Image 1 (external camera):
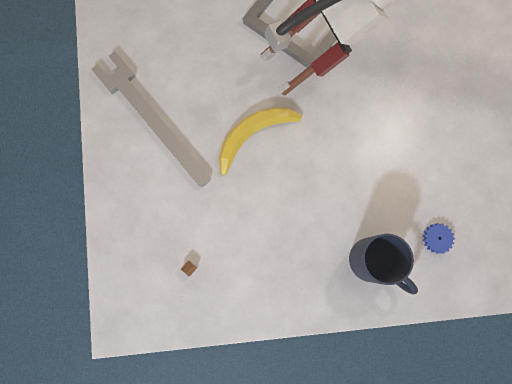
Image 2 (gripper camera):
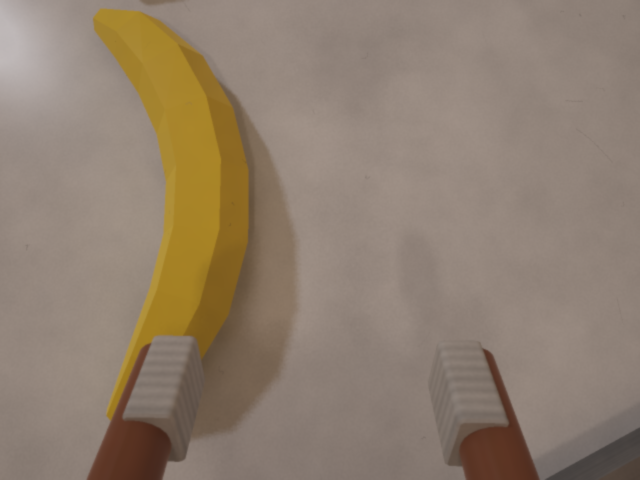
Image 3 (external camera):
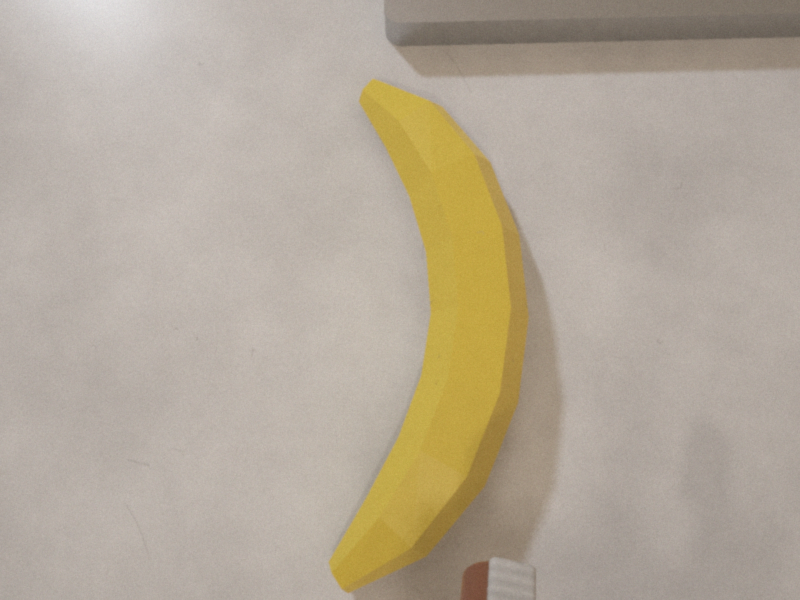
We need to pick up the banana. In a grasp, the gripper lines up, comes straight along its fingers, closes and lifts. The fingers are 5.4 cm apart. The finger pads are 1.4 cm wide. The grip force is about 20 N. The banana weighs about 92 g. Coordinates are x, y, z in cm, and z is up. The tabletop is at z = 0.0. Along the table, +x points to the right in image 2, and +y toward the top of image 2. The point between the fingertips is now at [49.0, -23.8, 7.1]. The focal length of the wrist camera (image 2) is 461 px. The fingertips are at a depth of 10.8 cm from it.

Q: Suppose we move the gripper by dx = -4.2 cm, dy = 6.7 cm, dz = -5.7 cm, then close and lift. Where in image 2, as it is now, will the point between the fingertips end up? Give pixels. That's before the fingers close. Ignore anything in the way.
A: [208, 182]

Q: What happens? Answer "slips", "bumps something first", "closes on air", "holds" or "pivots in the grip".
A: holds
